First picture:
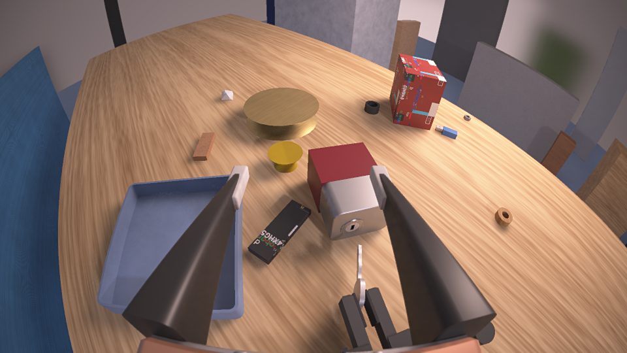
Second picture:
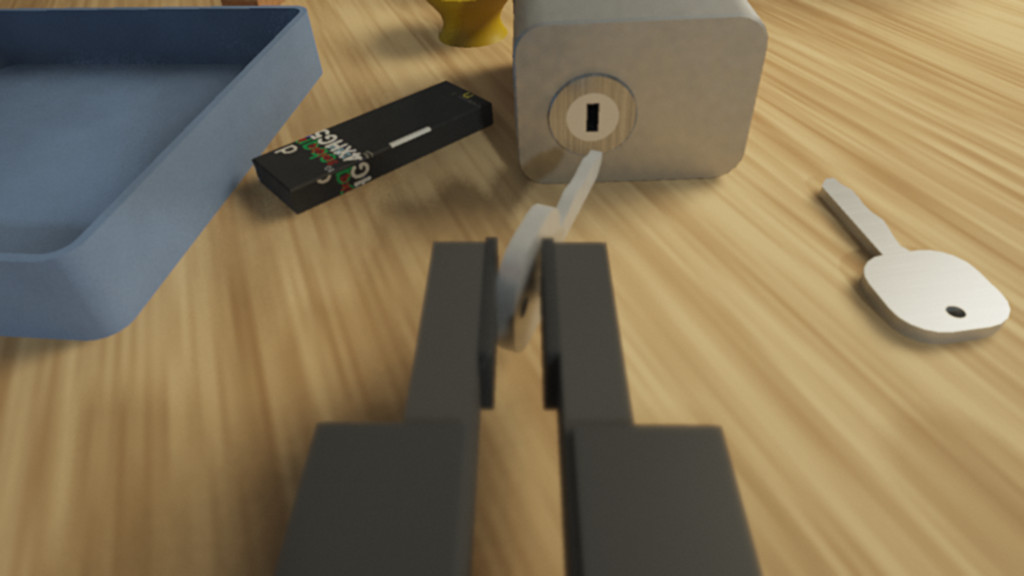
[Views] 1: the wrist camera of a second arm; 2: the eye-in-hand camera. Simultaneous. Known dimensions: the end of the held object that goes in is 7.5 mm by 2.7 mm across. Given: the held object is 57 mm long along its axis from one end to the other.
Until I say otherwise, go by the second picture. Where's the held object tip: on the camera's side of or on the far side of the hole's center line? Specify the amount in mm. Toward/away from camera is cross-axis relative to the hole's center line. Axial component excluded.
1.1 mm to the camera's side

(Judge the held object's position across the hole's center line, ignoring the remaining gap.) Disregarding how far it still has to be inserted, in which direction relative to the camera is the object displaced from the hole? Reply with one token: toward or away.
toward

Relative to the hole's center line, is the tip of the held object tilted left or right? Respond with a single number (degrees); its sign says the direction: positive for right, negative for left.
21

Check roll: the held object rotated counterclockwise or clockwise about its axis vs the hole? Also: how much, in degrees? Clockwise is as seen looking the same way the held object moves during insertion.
3° clockwise

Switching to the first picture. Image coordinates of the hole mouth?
(352, 227)

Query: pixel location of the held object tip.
(359, 245)

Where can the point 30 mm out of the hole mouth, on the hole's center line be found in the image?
(364, 255)

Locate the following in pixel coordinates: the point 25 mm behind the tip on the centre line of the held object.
(359, 271)

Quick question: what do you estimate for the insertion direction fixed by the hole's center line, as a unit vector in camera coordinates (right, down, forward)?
[-0.25, -0.70, 0.67]

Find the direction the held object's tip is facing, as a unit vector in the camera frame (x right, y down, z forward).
[0.11, -0.72, 0.68]

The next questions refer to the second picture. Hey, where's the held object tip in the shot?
(596, 155)

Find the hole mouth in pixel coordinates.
(592, 117)

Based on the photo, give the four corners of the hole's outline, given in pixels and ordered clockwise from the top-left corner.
(586, 103), (599, 102), (598, 131), (585, 132)

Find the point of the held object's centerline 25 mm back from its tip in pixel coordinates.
(562, 217)

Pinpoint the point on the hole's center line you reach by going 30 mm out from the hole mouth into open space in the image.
(603, 181)

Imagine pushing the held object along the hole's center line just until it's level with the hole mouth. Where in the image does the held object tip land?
(589, 114)

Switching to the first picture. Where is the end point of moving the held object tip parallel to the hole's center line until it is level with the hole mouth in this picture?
(351, 226)

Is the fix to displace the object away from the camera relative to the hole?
Yes

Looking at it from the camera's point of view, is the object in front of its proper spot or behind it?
front

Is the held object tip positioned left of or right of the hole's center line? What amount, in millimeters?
0.4 mm left
